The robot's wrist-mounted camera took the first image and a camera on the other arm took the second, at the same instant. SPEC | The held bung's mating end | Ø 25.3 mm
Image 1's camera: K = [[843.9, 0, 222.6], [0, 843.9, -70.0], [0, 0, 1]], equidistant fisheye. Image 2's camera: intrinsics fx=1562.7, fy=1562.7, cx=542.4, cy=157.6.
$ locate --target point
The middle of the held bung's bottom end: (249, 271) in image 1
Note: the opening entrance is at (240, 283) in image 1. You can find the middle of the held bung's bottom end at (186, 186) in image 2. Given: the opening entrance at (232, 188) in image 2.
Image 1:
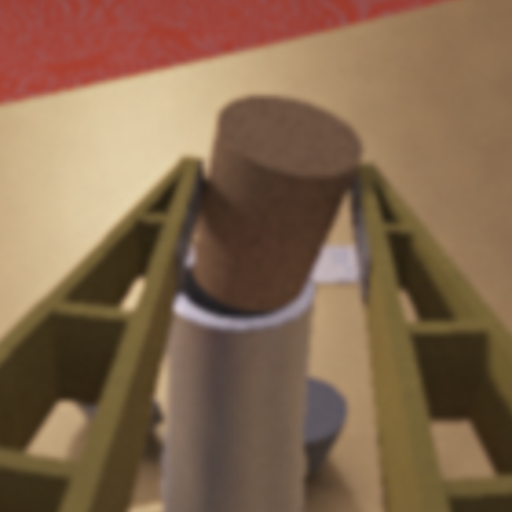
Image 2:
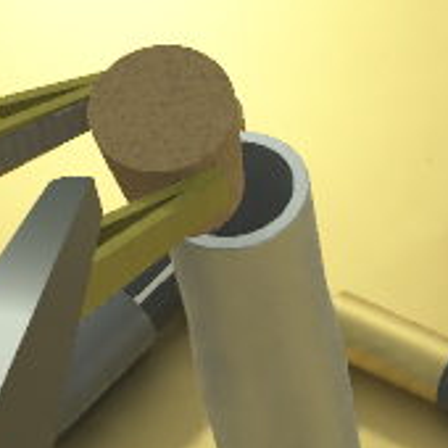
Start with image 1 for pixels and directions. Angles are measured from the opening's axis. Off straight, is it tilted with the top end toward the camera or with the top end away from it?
Top toward

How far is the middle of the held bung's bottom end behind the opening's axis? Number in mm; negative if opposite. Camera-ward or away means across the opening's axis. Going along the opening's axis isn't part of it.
-10.6
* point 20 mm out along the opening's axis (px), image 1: (242, 204)
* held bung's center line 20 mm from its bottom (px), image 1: (273, 192)
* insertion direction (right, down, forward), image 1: [-0.02, 0.98, 0.20]
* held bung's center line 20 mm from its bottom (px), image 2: (172, 140)
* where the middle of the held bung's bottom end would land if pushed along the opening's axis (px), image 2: (194, 218)
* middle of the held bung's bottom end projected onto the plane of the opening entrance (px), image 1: (247, 313)
